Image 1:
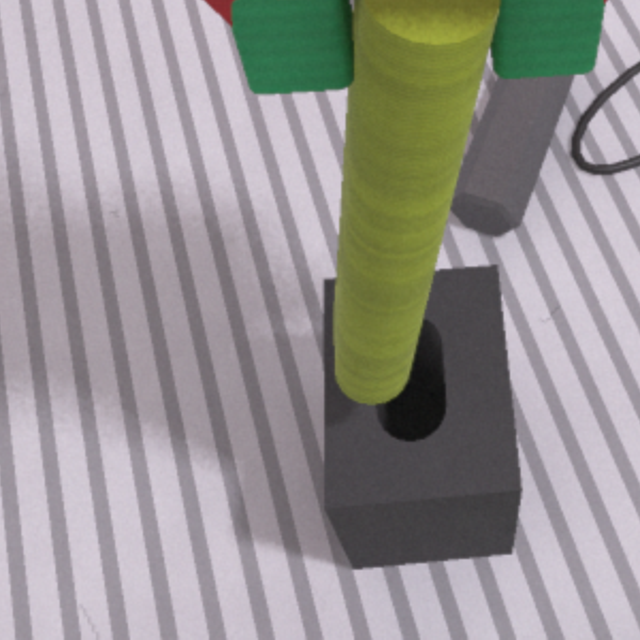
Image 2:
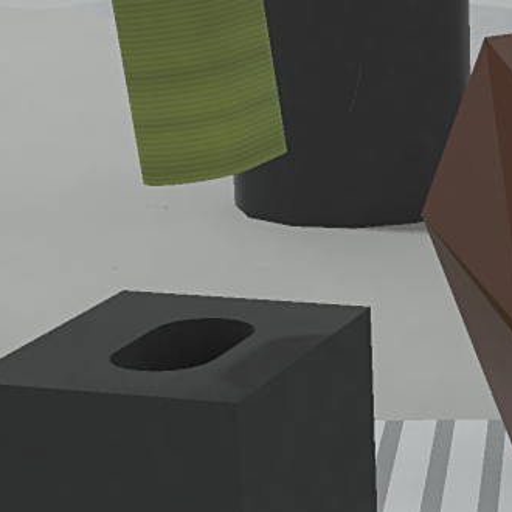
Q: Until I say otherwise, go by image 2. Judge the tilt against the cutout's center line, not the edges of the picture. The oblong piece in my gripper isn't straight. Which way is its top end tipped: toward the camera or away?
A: Away from the camera.

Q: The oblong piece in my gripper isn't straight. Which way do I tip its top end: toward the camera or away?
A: Toward the camera.

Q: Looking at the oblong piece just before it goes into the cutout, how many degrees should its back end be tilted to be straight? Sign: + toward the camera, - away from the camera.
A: +4.2°

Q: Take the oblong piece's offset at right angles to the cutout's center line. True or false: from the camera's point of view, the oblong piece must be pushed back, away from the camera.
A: True

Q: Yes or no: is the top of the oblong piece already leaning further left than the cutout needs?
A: yes

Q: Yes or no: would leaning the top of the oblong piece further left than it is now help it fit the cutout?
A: no

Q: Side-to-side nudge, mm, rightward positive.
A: -4.5 mm

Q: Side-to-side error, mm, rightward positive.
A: 4.5 mm
